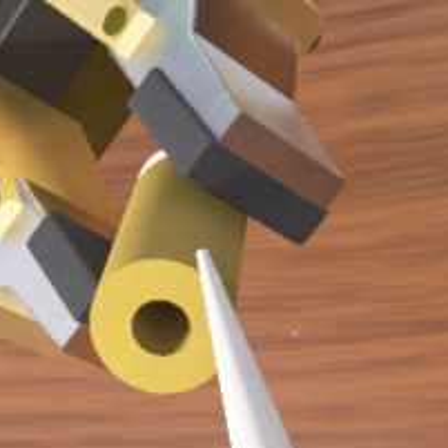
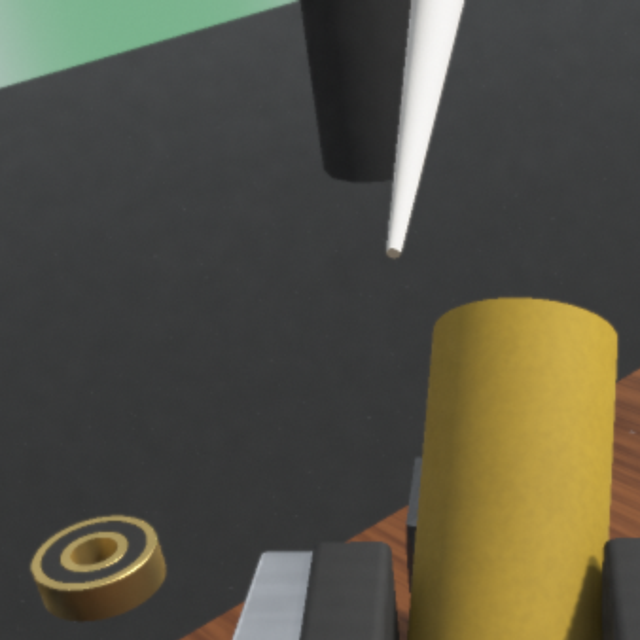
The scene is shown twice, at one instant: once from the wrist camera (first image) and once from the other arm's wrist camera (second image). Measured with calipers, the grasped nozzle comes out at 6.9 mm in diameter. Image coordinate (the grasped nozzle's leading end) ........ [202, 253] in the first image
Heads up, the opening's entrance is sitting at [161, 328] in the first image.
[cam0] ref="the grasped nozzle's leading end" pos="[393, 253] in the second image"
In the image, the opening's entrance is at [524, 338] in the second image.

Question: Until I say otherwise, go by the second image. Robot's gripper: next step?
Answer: Tilt the grasped nozzle's back end 2.3° to the left and 16.7° nearer to the camera, pivoting on its tip. Move the grasped nozzle 0.0137 m to the right and 0.0019 m further from the camera. Then push it straight in.
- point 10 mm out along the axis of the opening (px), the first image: [153, 358]
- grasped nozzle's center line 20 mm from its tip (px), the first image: [231, 346]
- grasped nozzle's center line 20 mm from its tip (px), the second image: [417, 116]
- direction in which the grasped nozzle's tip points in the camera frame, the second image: [-0.11, 0.85, -0.51]
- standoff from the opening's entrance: 0.0071 m
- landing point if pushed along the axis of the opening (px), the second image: [387, 319]
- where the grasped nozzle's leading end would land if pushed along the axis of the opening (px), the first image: [206, 234]
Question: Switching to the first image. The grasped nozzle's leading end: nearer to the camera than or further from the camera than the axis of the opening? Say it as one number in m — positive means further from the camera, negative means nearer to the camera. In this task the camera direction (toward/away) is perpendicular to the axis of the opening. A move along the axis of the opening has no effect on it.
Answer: -0.0135
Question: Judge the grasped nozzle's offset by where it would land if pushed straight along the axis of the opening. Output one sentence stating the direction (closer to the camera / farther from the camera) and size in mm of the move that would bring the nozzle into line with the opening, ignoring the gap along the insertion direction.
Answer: Move it 13.5 mm farther from the camera.
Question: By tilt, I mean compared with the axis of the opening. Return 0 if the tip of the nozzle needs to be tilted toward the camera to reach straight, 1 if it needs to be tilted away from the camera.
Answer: 1
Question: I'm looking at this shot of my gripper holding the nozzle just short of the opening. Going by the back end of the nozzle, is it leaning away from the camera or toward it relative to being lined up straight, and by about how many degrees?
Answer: Away from the camera, 8.1°
